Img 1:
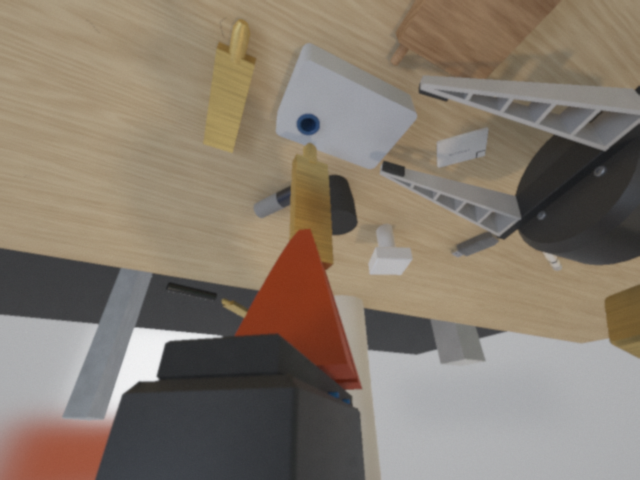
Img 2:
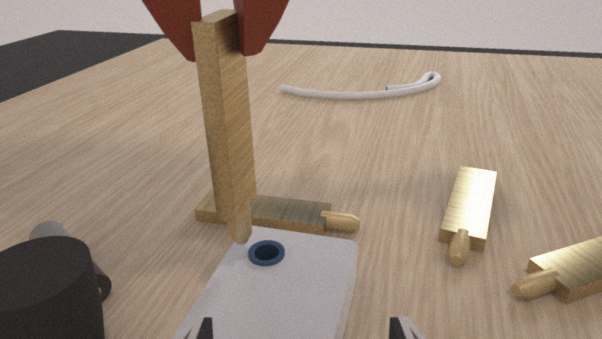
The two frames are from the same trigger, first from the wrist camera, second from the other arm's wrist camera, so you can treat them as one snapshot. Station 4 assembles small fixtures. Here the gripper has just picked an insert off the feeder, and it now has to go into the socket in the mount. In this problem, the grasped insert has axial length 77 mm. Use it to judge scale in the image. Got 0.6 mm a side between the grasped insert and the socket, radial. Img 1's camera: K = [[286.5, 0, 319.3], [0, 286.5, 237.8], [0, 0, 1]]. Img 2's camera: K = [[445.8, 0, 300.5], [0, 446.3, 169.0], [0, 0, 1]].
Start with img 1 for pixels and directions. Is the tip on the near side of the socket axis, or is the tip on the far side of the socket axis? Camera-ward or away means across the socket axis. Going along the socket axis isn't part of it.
far side

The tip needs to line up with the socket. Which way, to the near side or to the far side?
near side

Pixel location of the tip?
[309, 145]

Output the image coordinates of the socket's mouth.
[308, 125]

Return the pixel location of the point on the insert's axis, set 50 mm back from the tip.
[310, 213]

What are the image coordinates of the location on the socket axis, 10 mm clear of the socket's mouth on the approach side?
[308, 136]

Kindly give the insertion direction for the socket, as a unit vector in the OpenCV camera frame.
[-0.02, -0.84, 0.54]

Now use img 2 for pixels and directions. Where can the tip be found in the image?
[241, 240]

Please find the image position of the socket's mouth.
[266, 251]

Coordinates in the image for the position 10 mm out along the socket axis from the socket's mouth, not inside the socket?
[264, 229]

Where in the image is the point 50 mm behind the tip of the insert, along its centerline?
[227, 109]

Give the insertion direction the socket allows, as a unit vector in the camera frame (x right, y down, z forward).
[0.02, 0.88, 0.48]

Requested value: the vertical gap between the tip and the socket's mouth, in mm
7 mm

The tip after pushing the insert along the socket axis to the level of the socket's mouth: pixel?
[243, 255]

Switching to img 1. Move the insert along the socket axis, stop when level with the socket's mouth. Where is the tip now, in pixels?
[309, 138]
